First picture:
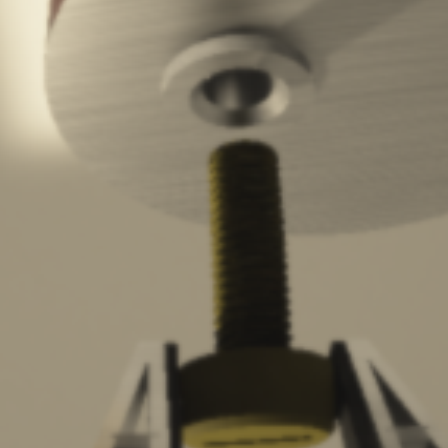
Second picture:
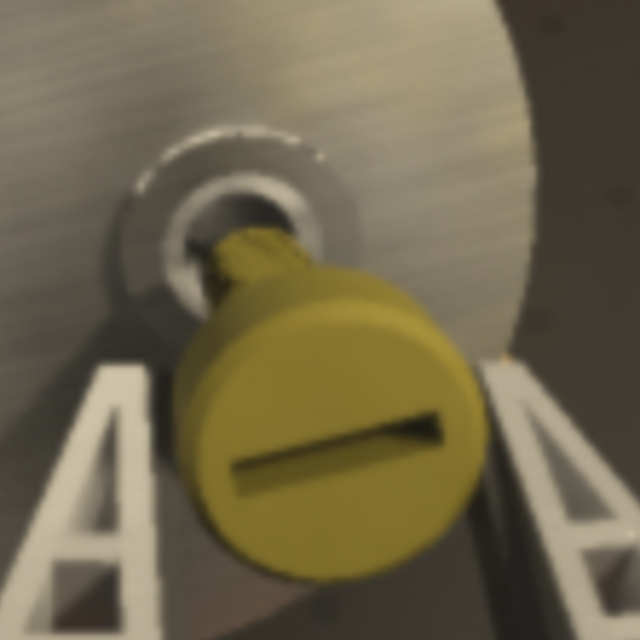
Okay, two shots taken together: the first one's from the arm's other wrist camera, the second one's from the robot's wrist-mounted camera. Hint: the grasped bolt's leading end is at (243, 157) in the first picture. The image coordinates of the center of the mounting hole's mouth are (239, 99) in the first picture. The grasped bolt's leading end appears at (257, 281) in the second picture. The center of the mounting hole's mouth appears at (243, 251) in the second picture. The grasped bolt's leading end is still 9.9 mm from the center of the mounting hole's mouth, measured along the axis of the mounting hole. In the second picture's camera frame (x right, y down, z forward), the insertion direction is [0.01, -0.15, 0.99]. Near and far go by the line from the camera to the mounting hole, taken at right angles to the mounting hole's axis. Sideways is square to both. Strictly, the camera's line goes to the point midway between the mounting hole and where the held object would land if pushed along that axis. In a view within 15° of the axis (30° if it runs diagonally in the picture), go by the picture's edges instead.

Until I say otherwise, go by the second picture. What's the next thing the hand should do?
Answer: It's lined up and straight, so slide it straight in.
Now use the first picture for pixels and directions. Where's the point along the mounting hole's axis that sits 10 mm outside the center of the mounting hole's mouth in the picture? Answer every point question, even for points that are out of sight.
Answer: (244, 158)
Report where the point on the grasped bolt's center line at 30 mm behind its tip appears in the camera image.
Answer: (254, 369)
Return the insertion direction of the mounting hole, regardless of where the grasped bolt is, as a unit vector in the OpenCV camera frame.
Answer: [0.01, -0.87, 0.49]
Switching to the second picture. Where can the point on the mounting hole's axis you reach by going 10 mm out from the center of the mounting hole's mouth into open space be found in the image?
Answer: (256, 280)
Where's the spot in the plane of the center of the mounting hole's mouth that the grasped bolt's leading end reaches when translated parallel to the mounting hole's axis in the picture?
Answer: (245, 252)
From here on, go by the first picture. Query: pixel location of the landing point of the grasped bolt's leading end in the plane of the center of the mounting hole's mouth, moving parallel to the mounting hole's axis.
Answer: (238, 98)
